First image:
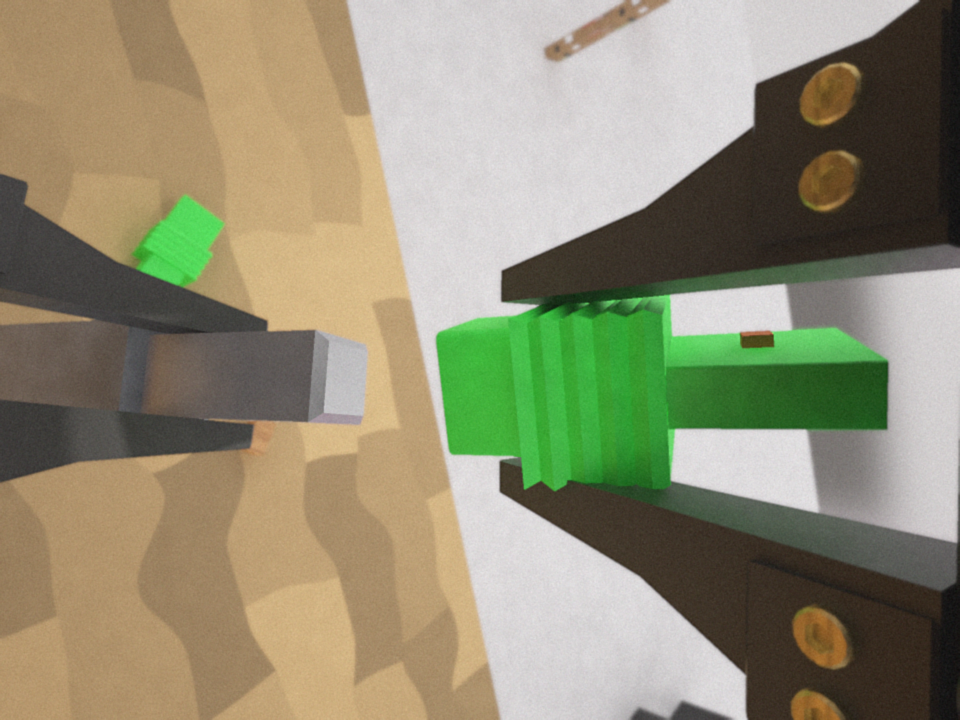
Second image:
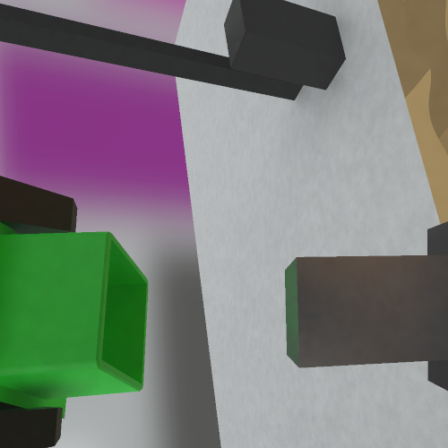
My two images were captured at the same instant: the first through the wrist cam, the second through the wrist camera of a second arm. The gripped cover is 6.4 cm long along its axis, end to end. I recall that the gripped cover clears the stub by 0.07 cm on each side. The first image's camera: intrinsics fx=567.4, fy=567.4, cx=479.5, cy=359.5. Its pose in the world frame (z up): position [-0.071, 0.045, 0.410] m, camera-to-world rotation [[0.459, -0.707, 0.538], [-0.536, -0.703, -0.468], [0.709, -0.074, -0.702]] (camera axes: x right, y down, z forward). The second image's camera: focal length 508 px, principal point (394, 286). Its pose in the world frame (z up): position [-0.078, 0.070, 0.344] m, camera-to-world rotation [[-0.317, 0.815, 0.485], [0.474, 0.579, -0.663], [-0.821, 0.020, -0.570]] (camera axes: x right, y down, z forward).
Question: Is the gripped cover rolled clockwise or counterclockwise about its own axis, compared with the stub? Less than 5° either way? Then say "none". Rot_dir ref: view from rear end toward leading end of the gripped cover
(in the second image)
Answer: counterclockwise
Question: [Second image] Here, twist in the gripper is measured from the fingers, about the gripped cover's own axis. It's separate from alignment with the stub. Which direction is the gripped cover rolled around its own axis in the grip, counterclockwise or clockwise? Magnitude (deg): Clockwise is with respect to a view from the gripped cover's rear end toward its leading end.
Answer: counterclockwise, 10.7°
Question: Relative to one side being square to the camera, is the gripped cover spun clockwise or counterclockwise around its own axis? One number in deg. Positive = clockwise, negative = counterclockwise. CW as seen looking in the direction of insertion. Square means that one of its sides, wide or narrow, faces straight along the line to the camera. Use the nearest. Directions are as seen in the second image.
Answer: -18.9
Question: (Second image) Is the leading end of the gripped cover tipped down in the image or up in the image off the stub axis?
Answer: up
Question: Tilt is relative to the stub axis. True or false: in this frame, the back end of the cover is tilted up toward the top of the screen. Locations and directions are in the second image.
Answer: False
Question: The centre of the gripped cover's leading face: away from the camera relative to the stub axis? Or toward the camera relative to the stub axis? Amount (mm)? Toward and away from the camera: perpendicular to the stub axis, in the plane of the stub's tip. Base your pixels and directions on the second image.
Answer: toward, 0.1 mm
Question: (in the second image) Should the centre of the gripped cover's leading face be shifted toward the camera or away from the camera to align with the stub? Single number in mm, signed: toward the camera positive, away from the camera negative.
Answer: -0.1
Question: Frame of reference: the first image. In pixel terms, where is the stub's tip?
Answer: (347, 380)
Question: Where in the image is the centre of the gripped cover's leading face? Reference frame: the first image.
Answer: (464, 381)
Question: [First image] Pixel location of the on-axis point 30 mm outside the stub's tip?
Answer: (481, 380)
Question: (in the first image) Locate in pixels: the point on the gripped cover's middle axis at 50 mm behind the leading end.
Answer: (752, 374)
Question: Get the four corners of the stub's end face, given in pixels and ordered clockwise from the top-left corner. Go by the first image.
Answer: (329, 340), (367, 351), (363, 415), (323, 412)
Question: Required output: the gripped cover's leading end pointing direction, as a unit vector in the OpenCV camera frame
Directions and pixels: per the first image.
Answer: [-0.93, 0.04, 0.36]
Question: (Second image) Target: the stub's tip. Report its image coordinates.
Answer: (286, 312)
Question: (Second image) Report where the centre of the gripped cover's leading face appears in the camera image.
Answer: (127, 316)
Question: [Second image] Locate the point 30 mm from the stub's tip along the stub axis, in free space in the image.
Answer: (106, 318)
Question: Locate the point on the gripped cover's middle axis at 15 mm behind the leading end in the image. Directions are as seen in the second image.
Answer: (29, 322)
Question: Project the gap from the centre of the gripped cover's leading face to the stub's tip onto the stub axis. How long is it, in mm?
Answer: 26.7 mm
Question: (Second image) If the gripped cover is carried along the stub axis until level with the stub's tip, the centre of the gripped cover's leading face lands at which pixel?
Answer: (286, 310)
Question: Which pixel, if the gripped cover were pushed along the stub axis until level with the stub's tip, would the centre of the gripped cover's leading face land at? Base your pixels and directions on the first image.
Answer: (346, 381)
